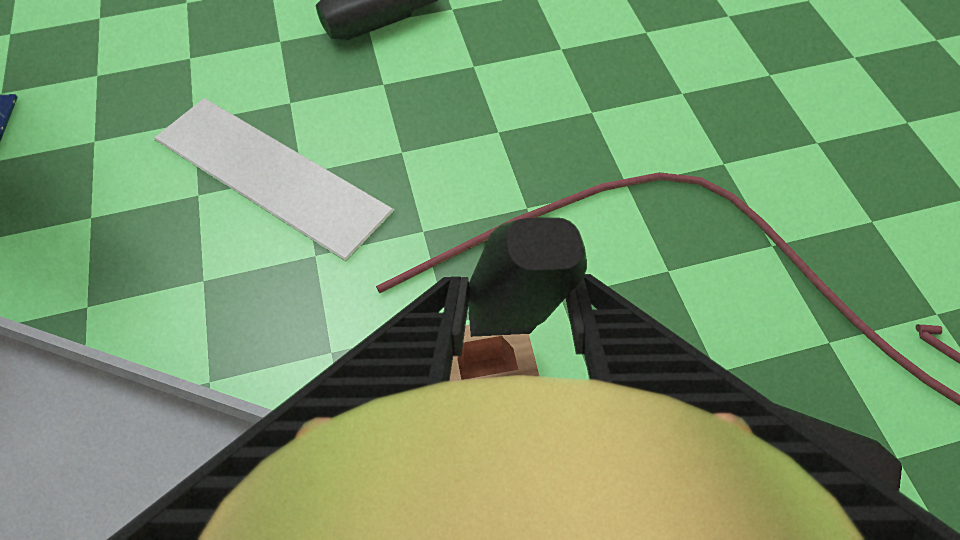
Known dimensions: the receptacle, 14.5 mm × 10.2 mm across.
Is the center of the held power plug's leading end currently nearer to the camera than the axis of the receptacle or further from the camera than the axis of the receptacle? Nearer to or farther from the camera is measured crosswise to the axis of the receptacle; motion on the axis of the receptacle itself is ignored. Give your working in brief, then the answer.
Lower end at (498, 315), receptacle at (486, 356)
Gap along the axis ≈ 15.8 mm
Pushed straight in, it lands at (498, 344)
Its miss has a component of 12.0 px further from the camera
Scale that way ≈ 3.57 px/mm
Offset = 12.0 / 3.57 = 3.4 mm
Final answer: Further
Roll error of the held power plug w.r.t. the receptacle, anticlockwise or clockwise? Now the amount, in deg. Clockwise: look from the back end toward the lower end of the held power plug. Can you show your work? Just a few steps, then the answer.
Across its lower end, its midline runs from (468, 316) to (527, 313)
Matched to the receptacle, that would run from (469, 318) to (527, 311)
So it's rolled about 4° clockwise
Final answer: Clockwise, 4°
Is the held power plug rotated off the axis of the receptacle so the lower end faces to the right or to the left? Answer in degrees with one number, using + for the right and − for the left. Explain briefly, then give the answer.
Lower end at (498, 315)
30 mm back along its center line: (526, 272)
If it were straight, that would be at (498, 243)
The difference has a component of 26.6 px to the right
At about 5.03 px/mm, that's 26.6 / 5.03 = 5.3 mm
Its back end leans asin(5.3 / 30) = 10° that way, so its lower end points to the left
Final answer: -10
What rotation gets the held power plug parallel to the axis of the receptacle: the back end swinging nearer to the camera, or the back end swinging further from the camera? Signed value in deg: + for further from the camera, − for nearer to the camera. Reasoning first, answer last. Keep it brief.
Lower end at (498, 315)
30 mm back along its center line: (526, 272)
If it were straight, that would be at (498, 243)
The difference has a component of 25.7 px nearer to the camera
At about 4.22 px/mm, that's 25.7 / 4.22 = 6.1 mm
Its back end leans asin(6.1 / 30) = 12° that way, so its lower end points further from the camera
Final answer: 12
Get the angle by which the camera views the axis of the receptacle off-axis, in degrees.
25°
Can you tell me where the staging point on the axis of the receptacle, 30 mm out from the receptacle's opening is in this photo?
(484, 297)
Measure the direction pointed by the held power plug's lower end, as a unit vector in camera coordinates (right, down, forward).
[-0.16, 0.34, 0.93]
